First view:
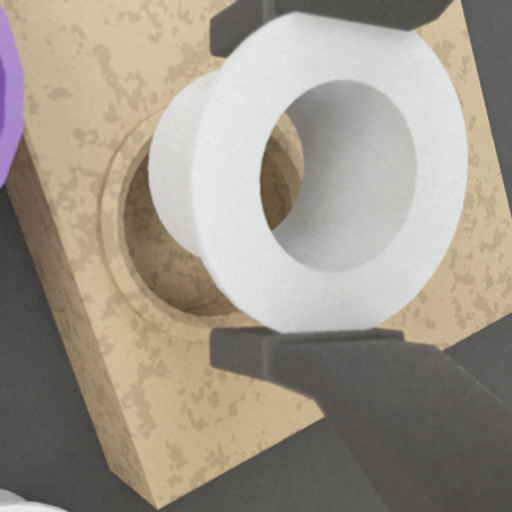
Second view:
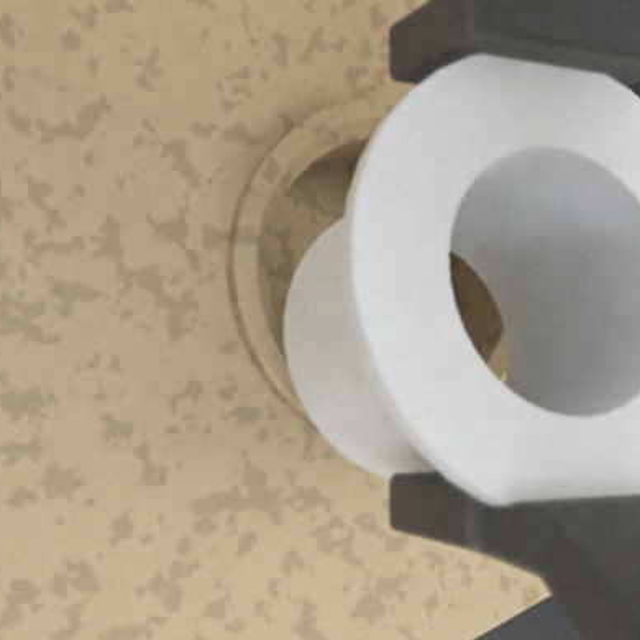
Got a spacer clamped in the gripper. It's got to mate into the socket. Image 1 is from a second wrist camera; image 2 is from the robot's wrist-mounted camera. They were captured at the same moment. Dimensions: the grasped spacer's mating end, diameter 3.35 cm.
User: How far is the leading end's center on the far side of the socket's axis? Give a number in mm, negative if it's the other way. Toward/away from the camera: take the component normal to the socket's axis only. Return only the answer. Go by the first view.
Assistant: 2.5

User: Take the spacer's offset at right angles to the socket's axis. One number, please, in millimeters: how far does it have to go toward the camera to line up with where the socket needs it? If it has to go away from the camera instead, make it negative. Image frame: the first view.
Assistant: +2.5 mm

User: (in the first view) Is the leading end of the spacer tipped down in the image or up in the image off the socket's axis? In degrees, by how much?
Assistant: up, 7°

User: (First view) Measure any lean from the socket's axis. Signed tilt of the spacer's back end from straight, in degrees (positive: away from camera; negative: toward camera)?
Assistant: -2°
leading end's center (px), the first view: (239, 168)
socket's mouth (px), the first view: (218, 221)
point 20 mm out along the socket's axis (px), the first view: (280, 218)
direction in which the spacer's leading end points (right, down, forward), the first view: [-0.42, -0.17, 0.89]
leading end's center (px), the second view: (415, 342)
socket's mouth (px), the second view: (403, 273)
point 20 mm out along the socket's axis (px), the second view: (493, 248)
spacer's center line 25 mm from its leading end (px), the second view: (541, 290)
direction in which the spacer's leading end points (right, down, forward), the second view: [-0.44, 0.16, 0.88]
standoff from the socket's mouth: 5.0 mm
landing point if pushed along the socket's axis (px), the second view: (395, 345)
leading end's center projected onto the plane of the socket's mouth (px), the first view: (225, 171)

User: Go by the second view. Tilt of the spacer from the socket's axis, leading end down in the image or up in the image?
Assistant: down

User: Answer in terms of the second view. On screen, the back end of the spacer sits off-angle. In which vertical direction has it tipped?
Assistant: Up
